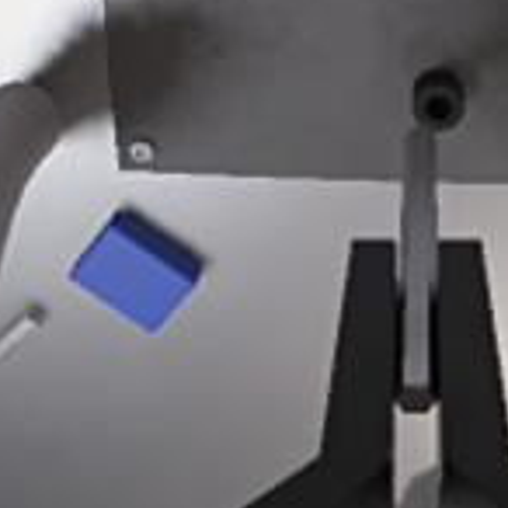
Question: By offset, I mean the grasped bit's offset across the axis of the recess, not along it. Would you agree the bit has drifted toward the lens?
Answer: Yes
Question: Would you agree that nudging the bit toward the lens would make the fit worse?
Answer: Yes
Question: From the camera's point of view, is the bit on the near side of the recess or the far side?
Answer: The near side.
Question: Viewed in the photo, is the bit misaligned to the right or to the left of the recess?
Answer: Left
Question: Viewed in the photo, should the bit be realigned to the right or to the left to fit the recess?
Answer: Right
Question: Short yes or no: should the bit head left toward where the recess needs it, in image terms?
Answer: No
